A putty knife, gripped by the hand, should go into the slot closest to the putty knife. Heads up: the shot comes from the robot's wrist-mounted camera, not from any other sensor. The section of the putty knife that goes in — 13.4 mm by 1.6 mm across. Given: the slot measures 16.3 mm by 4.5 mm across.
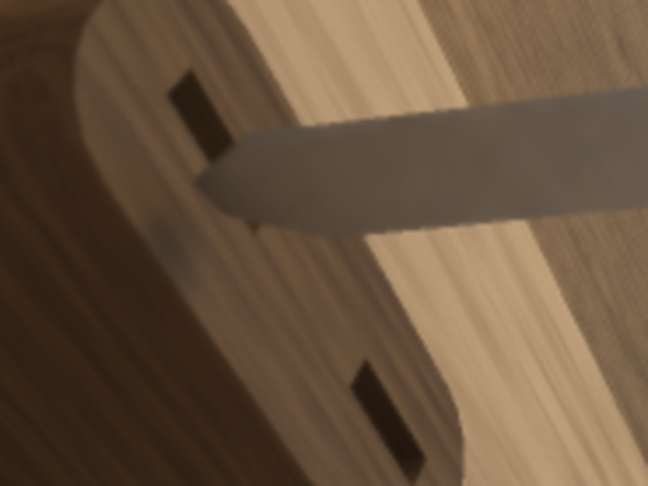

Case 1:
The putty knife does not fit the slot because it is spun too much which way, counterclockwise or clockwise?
counterclockwise
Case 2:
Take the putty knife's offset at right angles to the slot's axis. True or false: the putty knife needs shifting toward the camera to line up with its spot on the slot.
False
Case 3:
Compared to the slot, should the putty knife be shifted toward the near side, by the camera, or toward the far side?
Toward the far side, 5.5 mm.
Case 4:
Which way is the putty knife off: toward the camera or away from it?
Toward the camera, 5.5 mm.
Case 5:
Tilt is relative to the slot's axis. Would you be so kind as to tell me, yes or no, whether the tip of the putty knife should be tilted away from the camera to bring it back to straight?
No
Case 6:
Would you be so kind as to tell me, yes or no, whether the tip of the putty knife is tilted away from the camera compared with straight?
Yes
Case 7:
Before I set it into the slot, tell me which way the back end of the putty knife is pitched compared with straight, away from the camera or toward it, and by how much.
Toward the camera by 2°
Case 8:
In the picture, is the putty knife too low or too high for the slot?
It's too low in the picture.
